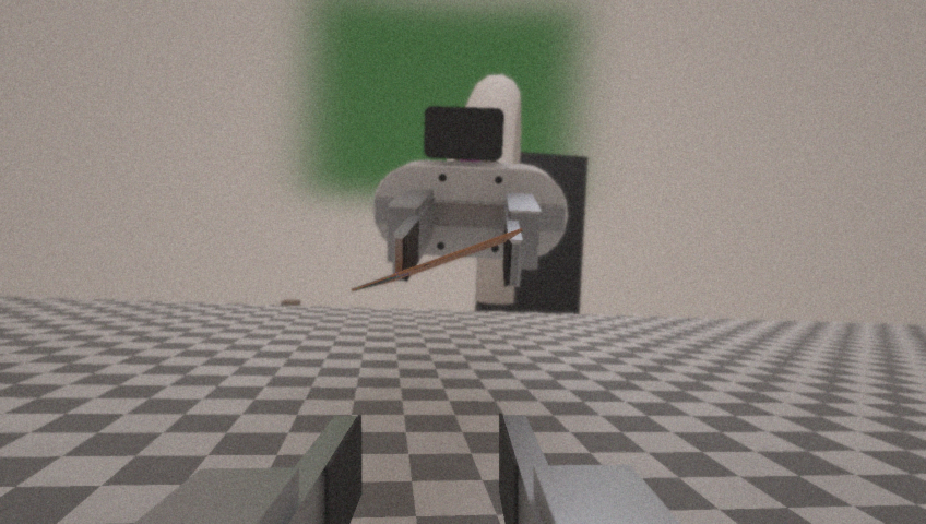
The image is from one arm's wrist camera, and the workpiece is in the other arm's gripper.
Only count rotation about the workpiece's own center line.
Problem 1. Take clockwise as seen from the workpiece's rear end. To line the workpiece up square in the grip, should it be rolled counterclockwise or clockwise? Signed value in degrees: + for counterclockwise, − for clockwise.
22
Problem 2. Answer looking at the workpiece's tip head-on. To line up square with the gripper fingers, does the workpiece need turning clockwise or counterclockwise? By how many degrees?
Clockwise, 22°
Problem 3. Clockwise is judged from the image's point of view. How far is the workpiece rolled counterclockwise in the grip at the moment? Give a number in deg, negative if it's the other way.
22
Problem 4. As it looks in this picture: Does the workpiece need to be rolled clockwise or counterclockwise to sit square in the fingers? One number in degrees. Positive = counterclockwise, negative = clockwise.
-22
